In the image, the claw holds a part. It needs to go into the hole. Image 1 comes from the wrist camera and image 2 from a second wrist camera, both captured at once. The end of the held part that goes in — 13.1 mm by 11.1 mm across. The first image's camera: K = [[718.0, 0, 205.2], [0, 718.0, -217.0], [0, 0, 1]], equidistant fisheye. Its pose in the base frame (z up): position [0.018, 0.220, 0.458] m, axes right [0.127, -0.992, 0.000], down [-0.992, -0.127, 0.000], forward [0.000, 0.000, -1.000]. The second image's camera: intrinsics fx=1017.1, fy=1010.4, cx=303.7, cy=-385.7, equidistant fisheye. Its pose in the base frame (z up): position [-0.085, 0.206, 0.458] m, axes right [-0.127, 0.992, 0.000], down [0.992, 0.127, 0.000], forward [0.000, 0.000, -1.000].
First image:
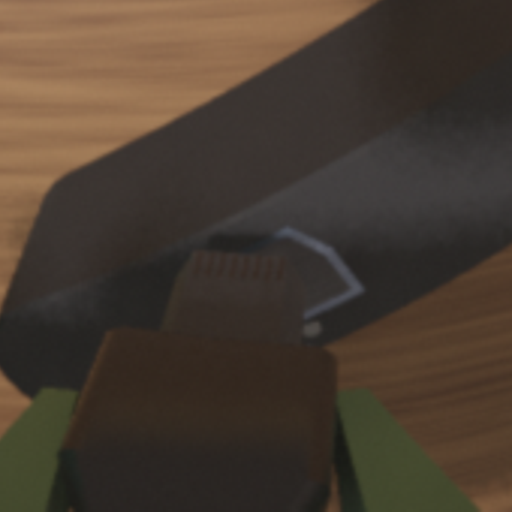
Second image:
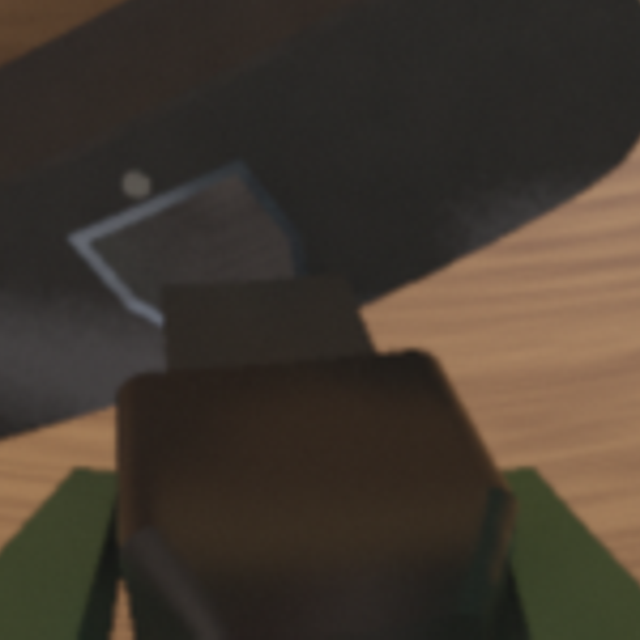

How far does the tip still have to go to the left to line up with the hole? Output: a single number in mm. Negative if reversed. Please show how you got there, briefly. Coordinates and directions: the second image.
Tip at (253, 337), hole at (202, 261)
Gap along the axis ≈ 4.8 mm
Pushed straight in, it lands at (256, 299)
Its miss has a component of 58.0 px to the right
Scale that way ≈ 13.24 px/mm
Offset = 58.0 / 13.24 = 4.4 mm
Final answer: +4.4
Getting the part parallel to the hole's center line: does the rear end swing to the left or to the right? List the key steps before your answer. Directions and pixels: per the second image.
Tip at (253, 337)
20 mm back along its center line: (299, 517)
If it were straight, that would be at (240, 538)
The difference has a component of 55.6 px to the right
At about 17.8 px/mm, that's 55.6 / 17.8 = 3.1 mm
Its rear end leans asin(3.1 / 20) = 9° that way, so its tip points to the left
Final answer: left
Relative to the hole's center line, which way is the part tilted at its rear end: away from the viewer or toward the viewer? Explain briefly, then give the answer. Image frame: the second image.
Tip at (253, 337)
20 mm back along its center line: (299, 517)
If it were straight, that would be at (240, 538)
The difference has a component of 21.2 px toward the viewer
At about 9.57 px/mm, that's 21.2 / 9.57 = 2.2 mm
Its rear end leans asin(2.2 / 20) = 6° that way, so its tip points away from the viewer
Final answer: toward
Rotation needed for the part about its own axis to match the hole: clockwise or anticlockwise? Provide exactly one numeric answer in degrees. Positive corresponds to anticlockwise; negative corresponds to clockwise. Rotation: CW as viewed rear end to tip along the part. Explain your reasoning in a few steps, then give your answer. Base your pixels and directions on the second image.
Across its tip, its midline runs from (163, 342) to (343, 329)
Matched to the hole, that would run from (179, 377) to (329, 294)
So it's rolled about 32° clockwise
Final answer: +32
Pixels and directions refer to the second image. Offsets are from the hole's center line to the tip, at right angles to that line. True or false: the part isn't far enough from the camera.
False
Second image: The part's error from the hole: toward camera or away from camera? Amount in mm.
Away from camera, 3.3 mm.
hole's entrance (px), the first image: (275, 285)
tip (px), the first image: (241, 289)
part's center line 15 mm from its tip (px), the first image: (218, 399)
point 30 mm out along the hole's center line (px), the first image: (304, 499)
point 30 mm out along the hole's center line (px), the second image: (154, 564)
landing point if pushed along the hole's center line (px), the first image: (239, 262)
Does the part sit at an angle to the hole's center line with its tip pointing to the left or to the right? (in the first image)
right
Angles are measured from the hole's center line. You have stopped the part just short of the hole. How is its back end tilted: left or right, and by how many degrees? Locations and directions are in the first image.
Left, 10°
